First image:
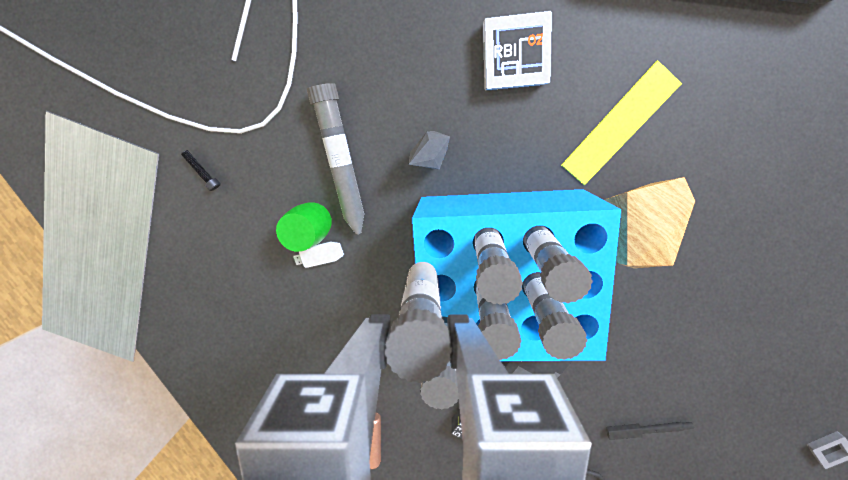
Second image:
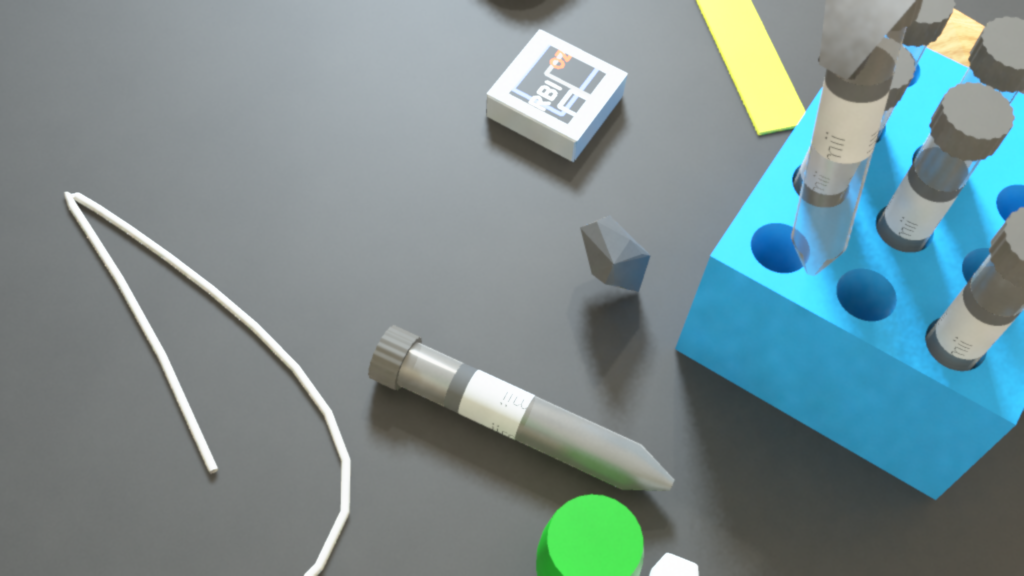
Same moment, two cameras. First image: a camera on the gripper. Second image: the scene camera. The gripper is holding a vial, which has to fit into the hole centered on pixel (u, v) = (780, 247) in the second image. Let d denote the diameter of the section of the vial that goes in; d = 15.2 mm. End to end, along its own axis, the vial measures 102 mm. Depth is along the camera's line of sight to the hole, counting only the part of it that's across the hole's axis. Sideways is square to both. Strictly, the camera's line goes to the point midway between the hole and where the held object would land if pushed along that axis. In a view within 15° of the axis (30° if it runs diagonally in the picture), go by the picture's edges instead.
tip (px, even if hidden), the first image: (422, 270)
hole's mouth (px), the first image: (438, 243)
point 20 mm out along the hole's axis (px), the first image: (437, 256)
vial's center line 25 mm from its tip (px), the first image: (422, 281)
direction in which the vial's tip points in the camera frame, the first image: [0.01, -0.15, 0.99]
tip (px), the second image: (811, 270)
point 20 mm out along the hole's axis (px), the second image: (797, 210)
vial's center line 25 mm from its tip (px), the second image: (826, 210)
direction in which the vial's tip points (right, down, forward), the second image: [0.04, 0.63, 0.78]
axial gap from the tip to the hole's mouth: 11 mm
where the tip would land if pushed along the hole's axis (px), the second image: (801, 289)
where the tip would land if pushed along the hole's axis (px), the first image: (424, 263)
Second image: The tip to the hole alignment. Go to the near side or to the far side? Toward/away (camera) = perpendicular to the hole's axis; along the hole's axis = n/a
far side
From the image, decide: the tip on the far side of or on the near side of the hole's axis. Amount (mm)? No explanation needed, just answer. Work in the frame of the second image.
near side, 10 mm
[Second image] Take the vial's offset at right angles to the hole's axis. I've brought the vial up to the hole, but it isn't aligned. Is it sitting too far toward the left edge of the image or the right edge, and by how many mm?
The right edge, 11 mm
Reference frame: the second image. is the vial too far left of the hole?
no
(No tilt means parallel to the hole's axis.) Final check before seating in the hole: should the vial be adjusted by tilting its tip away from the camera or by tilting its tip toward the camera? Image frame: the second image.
It should be adjusted by tilting its tip 5° away from the camera.
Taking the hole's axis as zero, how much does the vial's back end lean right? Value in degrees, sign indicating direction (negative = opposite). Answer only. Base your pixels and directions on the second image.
-9
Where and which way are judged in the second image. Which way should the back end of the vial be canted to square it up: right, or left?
It should be canted right.
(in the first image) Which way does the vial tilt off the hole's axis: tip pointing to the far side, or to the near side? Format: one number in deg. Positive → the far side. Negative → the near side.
+10
